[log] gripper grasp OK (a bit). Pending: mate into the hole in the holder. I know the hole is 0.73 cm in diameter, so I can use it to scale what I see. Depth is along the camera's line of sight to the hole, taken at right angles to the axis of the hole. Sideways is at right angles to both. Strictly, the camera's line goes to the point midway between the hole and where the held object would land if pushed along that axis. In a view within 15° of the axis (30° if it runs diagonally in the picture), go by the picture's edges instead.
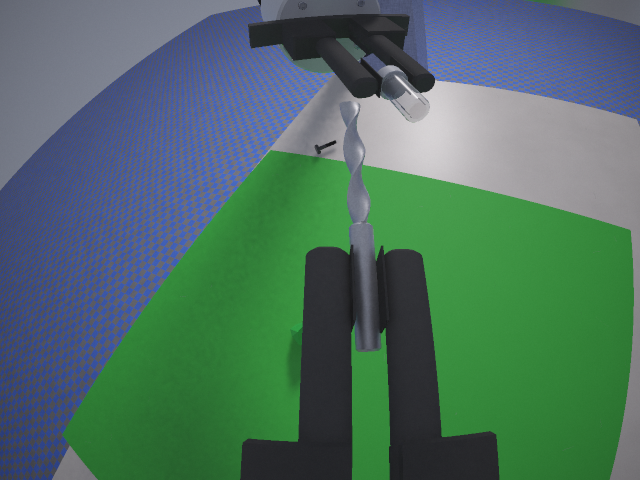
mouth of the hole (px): [417, 110]
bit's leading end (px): [349, 104]
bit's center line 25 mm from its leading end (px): [356, 170]
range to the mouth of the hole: 13.6 cm
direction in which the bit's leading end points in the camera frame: [-0.04, -0.96, 0.28]
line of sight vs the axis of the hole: 44 deg
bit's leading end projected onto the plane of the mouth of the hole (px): [348, 102]
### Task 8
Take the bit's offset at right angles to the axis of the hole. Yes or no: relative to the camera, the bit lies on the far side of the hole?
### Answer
No
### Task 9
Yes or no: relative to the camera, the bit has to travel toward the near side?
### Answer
No
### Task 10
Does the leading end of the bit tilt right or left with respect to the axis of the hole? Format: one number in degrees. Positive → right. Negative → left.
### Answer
25
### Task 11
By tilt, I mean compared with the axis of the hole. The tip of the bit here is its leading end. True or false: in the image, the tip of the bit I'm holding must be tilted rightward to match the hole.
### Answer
False
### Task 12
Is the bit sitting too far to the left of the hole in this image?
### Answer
Yes
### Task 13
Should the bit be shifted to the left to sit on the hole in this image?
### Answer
No
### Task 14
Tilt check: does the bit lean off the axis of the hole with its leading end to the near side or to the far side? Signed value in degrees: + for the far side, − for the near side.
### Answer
-8
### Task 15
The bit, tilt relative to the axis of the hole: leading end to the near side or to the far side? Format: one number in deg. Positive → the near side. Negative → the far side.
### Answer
8
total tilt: 26 deg
